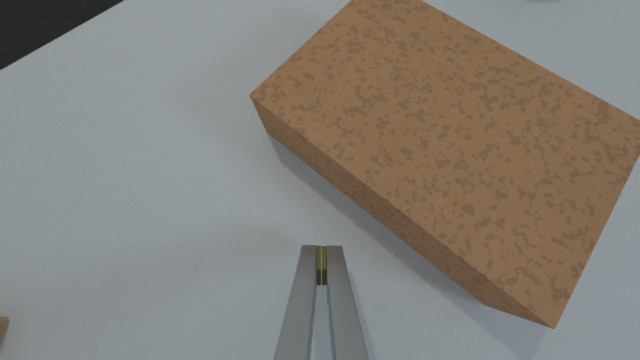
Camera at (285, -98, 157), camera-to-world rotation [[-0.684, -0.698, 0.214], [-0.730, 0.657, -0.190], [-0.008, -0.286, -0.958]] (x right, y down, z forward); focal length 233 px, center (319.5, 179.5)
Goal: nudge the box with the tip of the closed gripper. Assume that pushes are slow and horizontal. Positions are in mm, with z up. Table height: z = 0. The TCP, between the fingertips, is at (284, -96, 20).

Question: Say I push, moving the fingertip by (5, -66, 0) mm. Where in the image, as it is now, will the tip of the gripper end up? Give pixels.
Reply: (392, 171)

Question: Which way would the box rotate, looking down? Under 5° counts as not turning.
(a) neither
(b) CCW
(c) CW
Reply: a

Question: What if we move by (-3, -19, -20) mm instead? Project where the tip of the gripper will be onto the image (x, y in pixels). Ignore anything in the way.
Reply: (345, 235)

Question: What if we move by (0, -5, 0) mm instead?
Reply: (328, 246)

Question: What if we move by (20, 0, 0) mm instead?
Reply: (298, 227)

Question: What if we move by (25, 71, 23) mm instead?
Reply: (164, 326)
